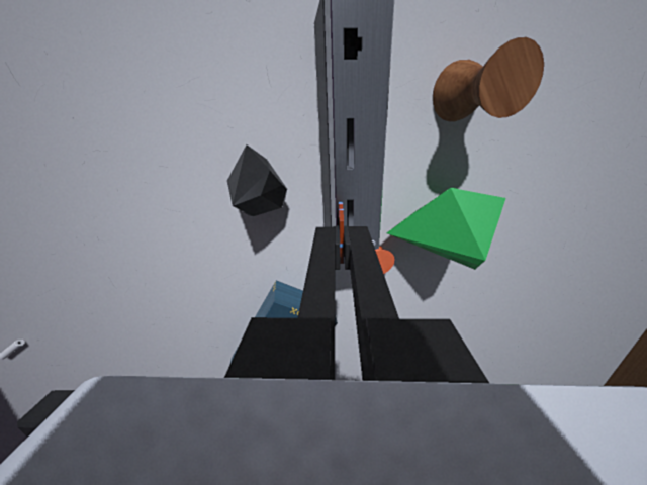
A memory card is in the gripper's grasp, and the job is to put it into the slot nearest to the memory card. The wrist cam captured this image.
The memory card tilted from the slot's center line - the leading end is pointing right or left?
right
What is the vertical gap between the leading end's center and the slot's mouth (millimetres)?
3.3 mm
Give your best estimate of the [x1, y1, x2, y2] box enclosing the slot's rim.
[346, 199, 353, 238]
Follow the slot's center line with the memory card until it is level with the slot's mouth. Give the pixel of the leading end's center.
[339, 219]
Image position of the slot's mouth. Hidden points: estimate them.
[350, 219]
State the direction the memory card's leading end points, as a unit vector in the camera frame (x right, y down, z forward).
[0.05, -0.42, 0.91]
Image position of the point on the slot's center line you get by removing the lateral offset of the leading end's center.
[351, 221]
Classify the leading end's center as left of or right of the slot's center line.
left
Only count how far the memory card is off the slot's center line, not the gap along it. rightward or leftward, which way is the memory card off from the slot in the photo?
leftward
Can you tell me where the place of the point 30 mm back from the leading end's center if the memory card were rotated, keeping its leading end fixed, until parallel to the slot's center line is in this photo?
[352, 241]
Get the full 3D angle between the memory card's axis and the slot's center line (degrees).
10.7 deg
